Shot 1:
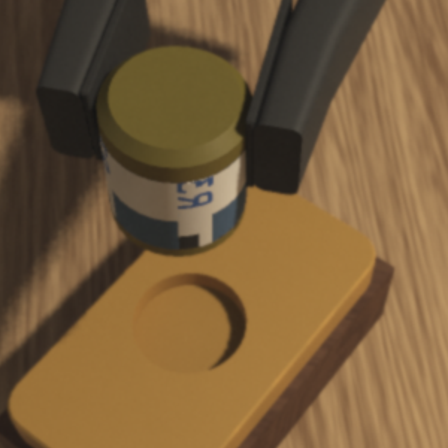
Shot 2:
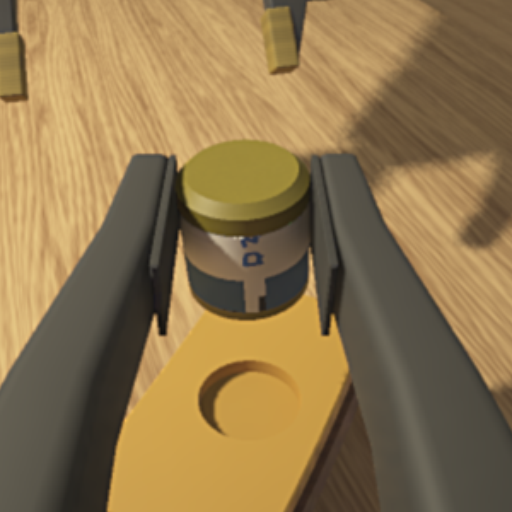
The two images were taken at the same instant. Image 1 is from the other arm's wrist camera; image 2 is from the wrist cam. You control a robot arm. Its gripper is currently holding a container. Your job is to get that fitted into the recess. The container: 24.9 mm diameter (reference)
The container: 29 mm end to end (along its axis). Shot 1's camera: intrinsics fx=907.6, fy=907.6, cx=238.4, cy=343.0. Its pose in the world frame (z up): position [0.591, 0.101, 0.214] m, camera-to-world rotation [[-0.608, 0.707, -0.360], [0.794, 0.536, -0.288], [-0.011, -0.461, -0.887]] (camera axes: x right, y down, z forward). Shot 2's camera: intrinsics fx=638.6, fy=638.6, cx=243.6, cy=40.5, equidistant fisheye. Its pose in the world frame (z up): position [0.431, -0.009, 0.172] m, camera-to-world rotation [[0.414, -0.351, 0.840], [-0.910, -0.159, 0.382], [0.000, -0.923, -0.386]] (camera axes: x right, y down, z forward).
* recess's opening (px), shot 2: [249, 398]
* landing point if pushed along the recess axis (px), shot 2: [248, 401]
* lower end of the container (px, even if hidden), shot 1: [178, 205]
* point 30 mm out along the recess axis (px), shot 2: [250, 322]
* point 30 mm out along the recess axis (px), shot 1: [180, 248]
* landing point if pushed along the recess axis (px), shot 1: [191, 318]
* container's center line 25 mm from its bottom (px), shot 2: [242, 188]

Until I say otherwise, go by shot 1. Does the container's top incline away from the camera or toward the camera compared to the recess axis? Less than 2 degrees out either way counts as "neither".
neither

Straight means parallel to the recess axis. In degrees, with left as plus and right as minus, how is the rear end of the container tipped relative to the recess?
-3°
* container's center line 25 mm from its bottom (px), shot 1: [175, 114]
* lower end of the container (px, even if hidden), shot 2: [249, 283]
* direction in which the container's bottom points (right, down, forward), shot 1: [-0.04, 0.45, 0.89]
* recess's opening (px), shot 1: [189, 321]

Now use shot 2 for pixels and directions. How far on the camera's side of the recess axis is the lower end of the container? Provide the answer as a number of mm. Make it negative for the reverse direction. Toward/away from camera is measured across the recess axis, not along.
1

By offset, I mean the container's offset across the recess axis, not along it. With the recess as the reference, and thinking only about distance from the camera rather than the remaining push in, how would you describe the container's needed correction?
Further from the camera
